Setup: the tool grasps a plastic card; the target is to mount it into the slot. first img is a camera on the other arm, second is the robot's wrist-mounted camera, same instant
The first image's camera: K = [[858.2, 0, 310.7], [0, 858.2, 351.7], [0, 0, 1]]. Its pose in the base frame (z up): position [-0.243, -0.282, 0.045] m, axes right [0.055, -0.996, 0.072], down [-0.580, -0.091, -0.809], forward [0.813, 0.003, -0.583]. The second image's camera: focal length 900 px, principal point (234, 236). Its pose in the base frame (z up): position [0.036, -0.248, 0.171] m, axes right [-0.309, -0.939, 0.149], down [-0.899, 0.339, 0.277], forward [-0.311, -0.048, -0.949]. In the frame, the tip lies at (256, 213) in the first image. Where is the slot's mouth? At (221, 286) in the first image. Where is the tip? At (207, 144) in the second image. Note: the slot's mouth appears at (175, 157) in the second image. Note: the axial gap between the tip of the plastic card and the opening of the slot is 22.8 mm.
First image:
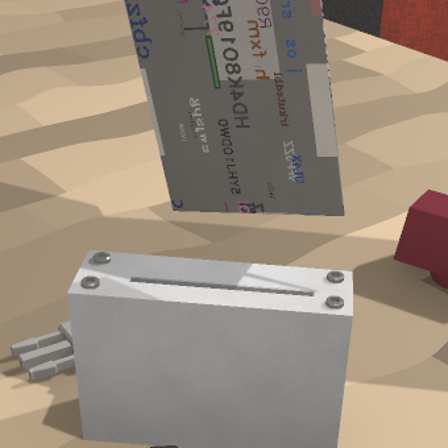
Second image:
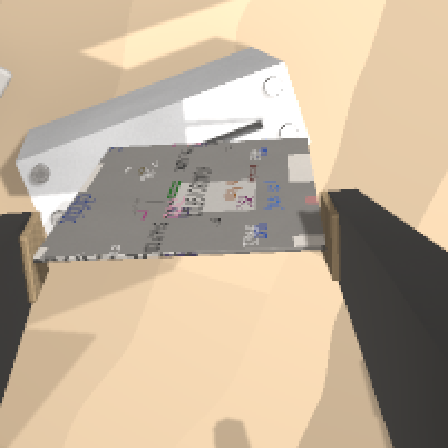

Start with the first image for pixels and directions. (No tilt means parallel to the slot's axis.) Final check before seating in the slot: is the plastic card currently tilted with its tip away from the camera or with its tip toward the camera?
It is tilted with its tip 1.6° toward the camera.
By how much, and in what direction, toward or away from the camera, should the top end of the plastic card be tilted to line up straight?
1.6° toward the camera
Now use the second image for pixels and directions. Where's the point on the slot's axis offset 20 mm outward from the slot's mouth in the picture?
(181, 171)
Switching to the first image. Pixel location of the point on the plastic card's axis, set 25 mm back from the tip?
(242, 131)
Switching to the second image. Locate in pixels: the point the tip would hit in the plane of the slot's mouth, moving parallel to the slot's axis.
(198, 130)
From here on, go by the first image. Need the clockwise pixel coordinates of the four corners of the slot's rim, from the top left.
(130, 276), (313, 291), (312, 295), (129, 281)
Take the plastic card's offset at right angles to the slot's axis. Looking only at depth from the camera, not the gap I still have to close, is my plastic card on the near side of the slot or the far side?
It's on the far side.
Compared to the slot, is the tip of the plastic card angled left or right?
Right.
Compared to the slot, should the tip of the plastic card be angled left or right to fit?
Left.
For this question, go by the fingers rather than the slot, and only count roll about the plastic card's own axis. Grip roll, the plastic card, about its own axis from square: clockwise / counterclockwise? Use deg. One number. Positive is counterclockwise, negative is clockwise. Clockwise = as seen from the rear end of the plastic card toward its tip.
0.0
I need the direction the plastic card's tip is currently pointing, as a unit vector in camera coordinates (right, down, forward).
[0.12, 0.82, 0.57]
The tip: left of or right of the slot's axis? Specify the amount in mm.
9.7 mm right
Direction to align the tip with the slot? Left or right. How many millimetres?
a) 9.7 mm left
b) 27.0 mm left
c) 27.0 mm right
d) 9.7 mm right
a
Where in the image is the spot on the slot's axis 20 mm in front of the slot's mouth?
(222, 227)
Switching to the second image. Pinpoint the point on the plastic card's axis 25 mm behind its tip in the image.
(201, 167)
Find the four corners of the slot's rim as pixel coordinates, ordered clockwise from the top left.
(86, 186), (261, 120), (263, 128), (89, 194)
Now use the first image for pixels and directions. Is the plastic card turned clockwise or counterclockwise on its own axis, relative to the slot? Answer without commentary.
Clockwise
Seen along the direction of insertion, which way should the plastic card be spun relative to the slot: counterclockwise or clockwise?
It should be spun counterclockwise.
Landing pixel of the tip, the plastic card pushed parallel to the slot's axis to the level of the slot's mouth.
(253, 279)
